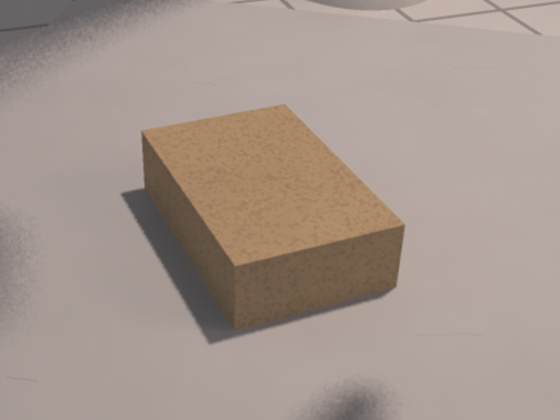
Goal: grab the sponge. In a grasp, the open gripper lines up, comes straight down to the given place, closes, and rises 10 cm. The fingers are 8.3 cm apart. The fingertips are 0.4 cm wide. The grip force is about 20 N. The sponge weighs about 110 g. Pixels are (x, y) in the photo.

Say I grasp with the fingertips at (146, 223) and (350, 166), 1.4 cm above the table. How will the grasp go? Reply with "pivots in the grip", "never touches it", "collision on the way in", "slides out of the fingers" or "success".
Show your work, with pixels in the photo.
Way in: clear.
The fingers overlap it by 1.1 cm from their tips.
Width at the pads: 5.9 cm
Once gripped, the pads press on it about 5° from head-on.
Weight: about 110 g
Center of mass: (262, 204), 0.6 cm horizontally from the middle of where it's gripped
The pads can hold that.
Answer: success
